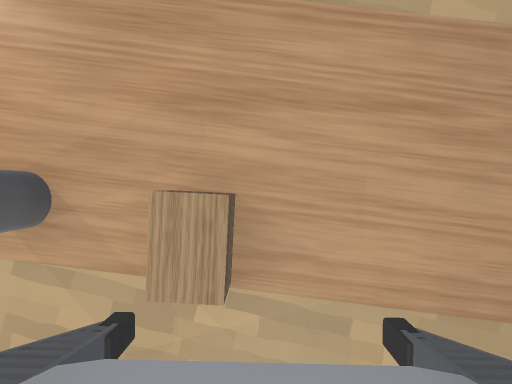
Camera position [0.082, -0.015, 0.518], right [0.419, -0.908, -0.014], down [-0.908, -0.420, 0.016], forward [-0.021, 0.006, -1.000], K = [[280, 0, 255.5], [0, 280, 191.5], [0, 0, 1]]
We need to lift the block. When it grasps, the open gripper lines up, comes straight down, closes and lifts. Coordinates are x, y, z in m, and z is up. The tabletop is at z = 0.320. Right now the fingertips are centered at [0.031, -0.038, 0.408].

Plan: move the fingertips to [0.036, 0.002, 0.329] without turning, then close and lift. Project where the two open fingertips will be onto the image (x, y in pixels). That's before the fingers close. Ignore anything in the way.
[137, 237] and [281, 239]

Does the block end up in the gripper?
Yes.
